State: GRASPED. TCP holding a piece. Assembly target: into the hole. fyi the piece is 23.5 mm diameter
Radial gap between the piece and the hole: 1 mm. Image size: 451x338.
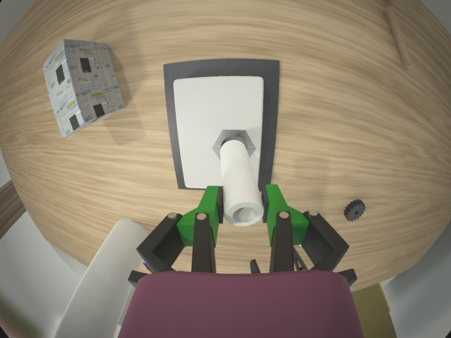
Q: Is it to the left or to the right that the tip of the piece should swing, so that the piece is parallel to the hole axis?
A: right
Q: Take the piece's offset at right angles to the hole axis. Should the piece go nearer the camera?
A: No
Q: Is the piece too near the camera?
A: Yes
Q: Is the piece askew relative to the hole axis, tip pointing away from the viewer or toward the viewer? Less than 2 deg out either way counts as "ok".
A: toward
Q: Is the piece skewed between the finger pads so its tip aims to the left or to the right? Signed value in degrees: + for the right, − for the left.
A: -6.7
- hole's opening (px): (233, 148)
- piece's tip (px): (233, 151)
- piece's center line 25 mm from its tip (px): (236, 168)
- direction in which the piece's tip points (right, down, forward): [-0.06, -0.57, 0.82]
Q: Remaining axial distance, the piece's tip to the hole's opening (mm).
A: Hard to tell from this far: probably 0 to 17 mm. A closer look would help.
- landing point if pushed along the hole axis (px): (233, 146)
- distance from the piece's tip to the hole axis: 1.7 mm
